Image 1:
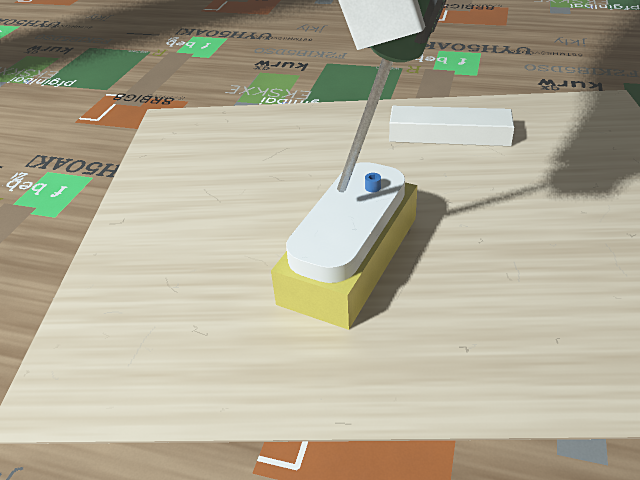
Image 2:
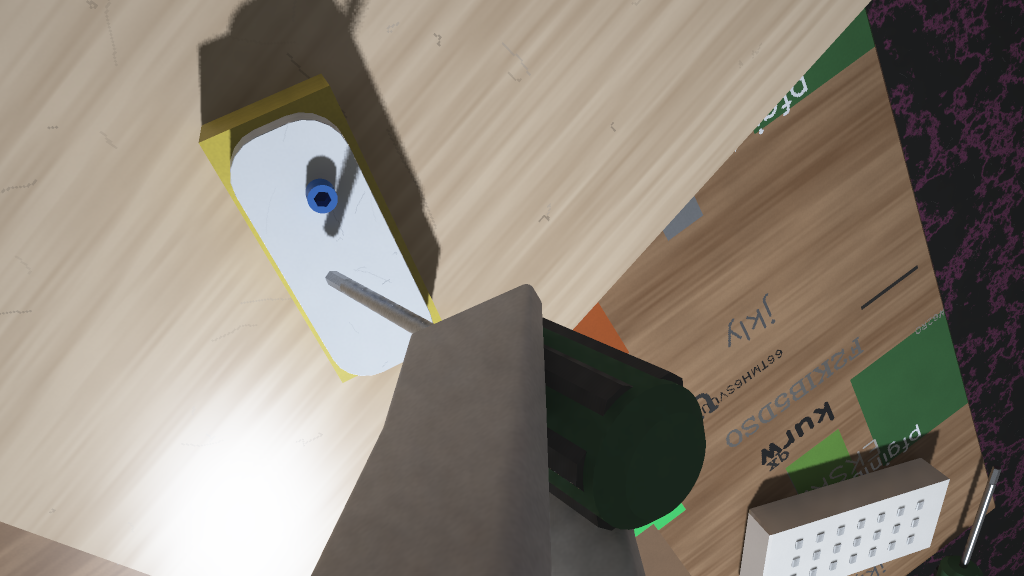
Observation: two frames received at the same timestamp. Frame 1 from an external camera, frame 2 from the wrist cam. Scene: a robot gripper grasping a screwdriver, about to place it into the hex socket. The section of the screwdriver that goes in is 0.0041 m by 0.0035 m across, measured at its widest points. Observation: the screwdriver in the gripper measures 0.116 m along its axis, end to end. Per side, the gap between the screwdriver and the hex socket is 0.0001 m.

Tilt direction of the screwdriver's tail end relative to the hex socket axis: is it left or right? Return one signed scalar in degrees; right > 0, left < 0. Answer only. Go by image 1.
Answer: +17
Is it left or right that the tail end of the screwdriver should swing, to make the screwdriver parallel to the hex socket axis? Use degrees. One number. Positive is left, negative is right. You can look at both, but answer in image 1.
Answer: +17
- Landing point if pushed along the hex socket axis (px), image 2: (330,272)
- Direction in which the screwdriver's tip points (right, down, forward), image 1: [-0.23, 0.65, 0.72]
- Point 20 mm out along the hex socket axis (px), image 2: (331,225)
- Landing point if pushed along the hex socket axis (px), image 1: (341,196)
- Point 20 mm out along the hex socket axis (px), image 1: (372,139)
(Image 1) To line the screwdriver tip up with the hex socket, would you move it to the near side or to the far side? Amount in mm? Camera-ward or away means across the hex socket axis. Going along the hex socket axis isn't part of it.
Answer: 14 mm to the far side
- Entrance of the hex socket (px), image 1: (372,177)
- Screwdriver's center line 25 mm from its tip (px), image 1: (356,146)
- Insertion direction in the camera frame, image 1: [0.06, 0.76, 0.64]
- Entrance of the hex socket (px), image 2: (322,199)
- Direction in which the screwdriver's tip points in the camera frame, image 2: [-0.59, -0.24, 0.77]
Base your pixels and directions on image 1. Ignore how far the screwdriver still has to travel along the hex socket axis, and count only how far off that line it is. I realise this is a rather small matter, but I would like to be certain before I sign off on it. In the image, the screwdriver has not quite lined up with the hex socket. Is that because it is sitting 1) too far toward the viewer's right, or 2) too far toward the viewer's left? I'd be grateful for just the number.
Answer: 2
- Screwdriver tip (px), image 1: (341,189)
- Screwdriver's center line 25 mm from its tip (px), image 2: (374,301)
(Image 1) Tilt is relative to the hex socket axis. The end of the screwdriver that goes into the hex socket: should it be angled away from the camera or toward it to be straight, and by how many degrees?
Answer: Toward the camera, 7°
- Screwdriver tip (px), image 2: (332,277)
